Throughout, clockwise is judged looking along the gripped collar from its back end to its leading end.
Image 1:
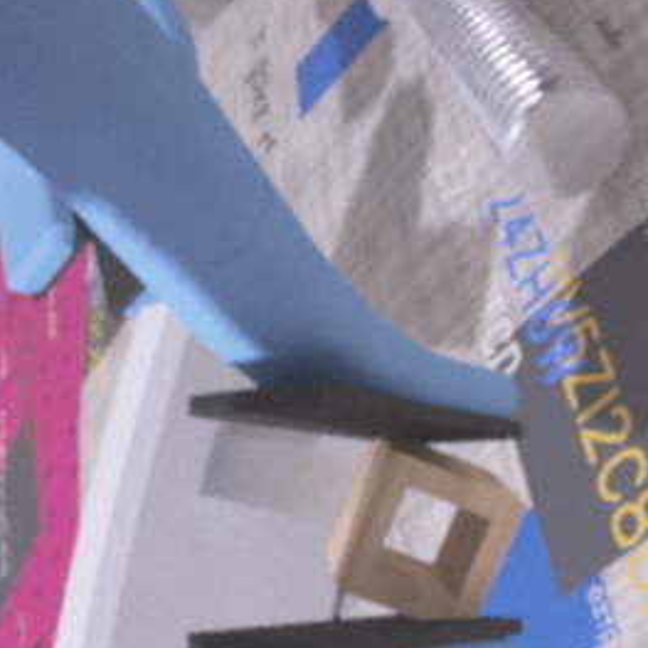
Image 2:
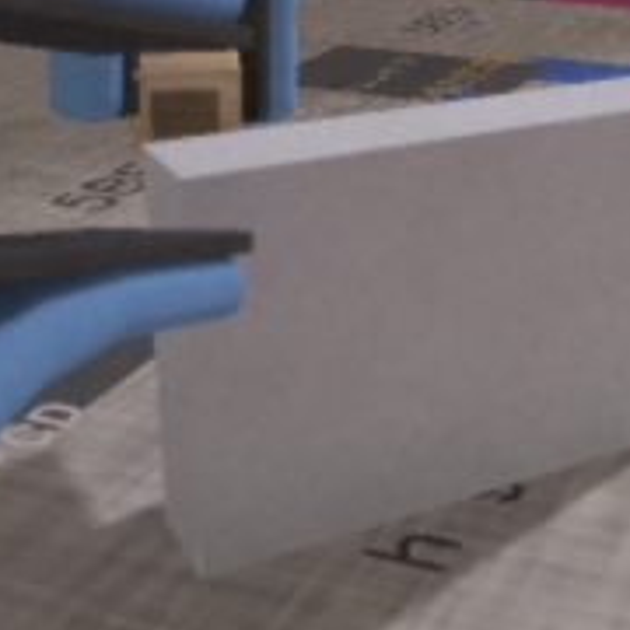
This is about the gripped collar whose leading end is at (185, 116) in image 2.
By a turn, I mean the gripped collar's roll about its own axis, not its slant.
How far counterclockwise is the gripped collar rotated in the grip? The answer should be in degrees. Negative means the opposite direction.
-20
